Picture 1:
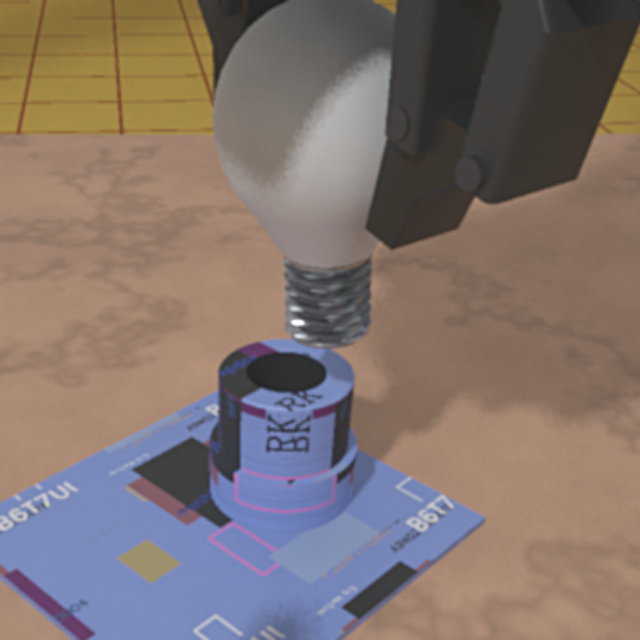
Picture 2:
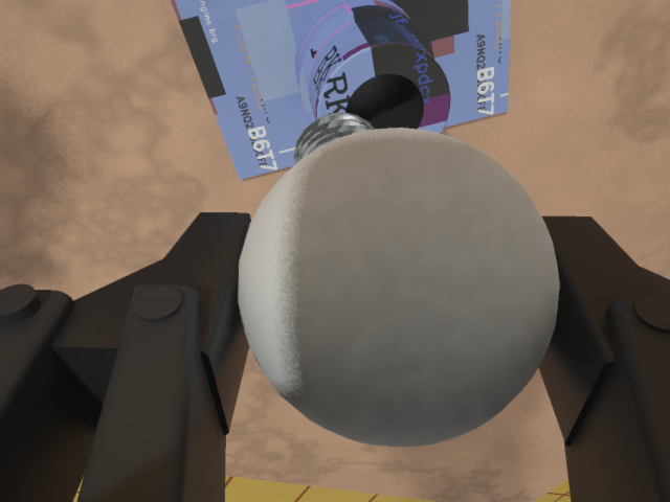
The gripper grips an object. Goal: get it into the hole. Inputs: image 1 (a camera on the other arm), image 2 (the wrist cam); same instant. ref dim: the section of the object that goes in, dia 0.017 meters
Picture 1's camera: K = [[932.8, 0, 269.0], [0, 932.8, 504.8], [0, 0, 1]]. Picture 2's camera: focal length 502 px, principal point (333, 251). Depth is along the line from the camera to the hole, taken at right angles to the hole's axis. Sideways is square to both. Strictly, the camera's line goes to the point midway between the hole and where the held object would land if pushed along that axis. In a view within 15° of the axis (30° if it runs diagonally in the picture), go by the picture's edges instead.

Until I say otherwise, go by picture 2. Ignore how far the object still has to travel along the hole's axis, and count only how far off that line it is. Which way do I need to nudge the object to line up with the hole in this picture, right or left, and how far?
Right, 11.9 mm
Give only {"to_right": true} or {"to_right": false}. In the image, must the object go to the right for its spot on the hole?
{"to_right": true}
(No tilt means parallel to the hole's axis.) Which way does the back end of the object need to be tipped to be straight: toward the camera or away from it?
The back end needs to be tipped away from the camera.
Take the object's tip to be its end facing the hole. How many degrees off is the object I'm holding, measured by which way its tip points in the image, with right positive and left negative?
-3°
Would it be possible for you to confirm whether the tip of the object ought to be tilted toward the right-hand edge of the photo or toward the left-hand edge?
It ought to be tilted toward the right-hand edge.
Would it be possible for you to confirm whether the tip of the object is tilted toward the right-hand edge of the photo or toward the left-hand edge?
It is tilted toward the left-hand edge.
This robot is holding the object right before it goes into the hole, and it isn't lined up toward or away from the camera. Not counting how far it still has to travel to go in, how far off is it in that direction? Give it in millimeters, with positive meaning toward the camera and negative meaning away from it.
+5.2 mm
